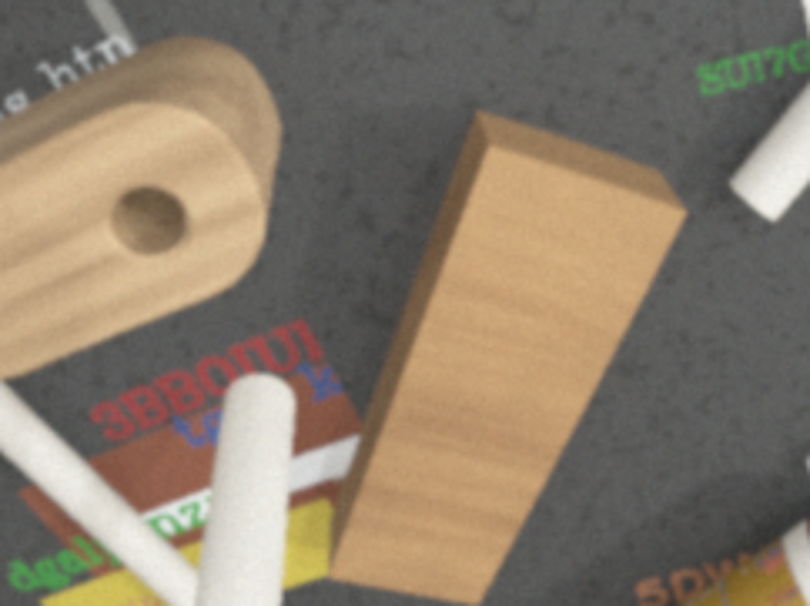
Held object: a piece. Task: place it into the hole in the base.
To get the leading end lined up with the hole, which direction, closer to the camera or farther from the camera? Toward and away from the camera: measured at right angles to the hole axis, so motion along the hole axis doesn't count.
Closer
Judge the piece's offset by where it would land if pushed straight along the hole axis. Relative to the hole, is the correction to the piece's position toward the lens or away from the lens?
Toward the lens
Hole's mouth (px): (146, 225)
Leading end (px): (259, 402)
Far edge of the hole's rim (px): (140, 258)
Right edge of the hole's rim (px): (184, 232)
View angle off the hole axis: 28°
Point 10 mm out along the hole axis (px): (131, 263)
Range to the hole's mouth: 11.8 cm
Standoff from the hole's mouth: 0.4 cm
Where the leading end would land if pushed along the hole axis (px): (262, 384)
